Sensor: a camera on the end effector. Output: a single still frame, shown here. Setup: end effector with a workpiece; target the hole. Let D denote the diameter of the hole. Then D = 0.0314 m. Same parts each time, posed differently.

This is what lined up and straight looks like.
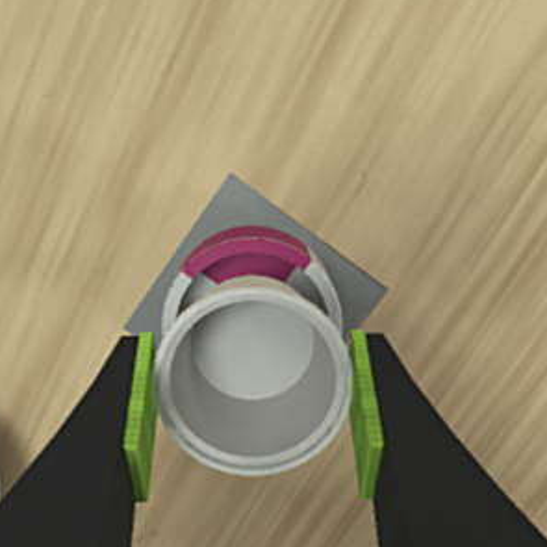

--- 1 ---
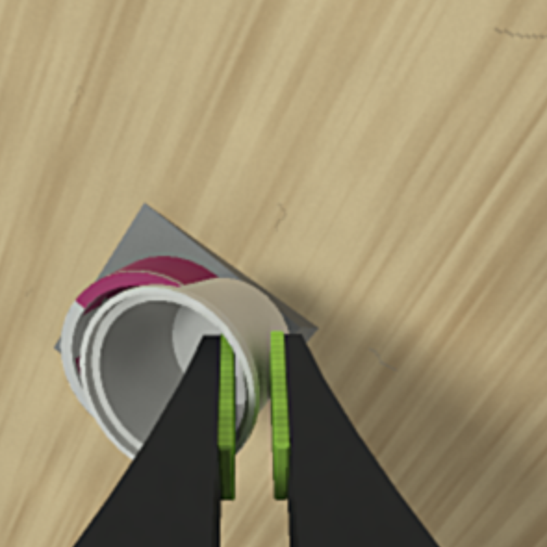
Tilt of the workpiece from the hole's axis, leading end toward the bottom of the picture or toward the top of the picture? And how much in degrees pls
0°

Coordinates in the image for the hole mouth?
(142, 361)

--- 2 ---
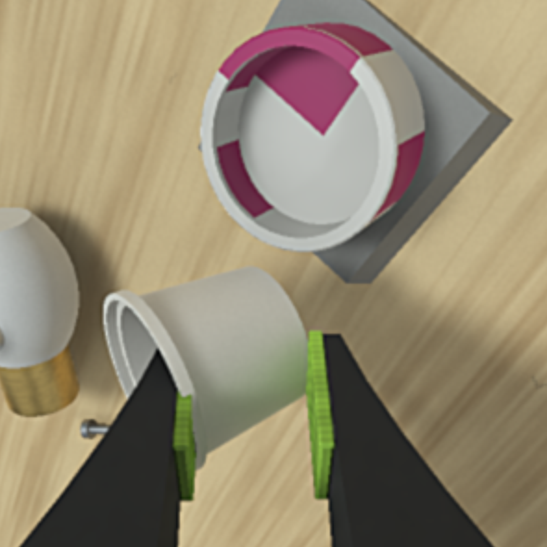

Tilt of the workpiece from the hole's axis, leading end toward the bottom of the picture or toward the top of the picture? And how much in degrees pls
8° up

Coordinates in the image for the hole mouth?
(291, 147)
